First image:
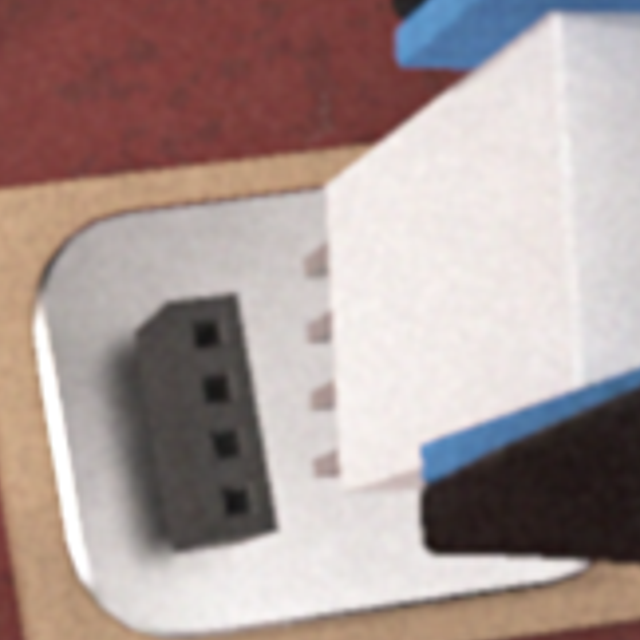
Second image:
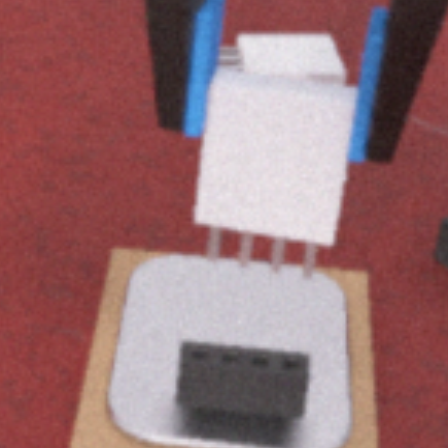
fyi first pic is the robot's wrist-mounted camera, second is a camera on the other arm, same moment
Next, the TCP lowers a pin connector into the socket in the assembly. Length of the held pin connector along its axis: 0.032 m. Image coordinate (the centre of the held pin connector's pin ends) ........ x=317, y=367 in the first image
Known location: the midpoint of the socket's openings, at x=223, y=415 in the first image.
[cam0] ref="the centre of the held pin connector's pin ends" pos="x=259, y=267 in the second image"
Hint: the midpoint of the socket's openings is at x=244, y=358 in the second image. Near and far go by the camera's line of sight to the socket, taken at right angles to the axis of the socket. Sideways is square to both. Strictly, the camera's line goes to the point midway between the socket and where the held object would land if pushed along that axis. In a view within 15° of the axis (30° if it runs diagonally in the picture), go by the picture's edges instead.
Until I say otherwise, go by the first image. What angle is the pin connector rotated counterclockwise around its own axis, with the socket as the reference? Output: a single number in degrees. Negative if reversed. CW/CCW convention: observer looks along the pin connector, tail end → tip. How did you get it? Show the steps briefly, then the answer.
Across its tip, its midline runs from x=312, y=258 to x=323, y=478
Matched to the socket, that would run from x=299, y=259 to x=336, y=477
So it's rolled about 7° clockwise
Final answer: -7
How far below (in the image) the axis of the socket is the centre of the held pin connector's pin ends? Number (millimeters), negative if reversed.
+0.6
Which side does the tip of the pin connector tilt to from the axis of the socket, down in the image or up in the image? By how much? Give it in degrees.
Up, 2°
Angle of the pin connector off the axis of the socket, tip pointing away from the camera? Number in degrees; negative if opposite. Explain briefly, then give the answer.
Tip at x=317, y=367
30 mm back along its center line: x=598, y=223
If it were straight, that would be at x=580, y=215
The difference has a component of 10.3 px away from the camera
At about 17.65 px/mm, that's 10.3 / 17.65 = 0.6 mm
Its tail end leans asin(0.6 / 30) = 1° that way, so its tip points toward the camera
Final answer: -1
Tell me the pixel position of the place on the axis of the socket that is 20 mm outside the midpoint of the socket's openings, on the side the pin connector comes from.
x=329, y=352
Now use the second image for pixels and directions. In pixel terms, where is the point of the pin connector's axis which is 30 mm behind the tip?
x=283, y=96
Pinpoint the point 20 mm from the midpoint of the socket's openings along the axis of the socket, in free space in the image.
x=255, y=258
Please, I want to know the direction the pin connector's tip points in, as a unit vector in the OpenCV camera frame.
[-0.02, 0.84, 0.54]
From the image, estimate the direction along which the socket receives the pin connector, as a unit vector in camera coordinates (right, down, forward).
[0.00, 0.83, 0.56]
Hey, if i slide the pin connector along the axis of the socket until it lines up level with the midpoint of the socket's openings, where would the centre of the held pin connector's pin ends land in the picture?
x=248, y=359
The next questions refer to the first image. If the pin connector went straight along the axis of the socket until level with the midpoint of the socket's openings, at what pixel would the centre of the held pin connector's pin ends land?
x=221, y=424
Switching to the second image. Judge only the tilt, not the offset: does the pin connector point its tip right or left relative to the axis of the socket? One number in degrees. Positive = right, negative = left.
-1
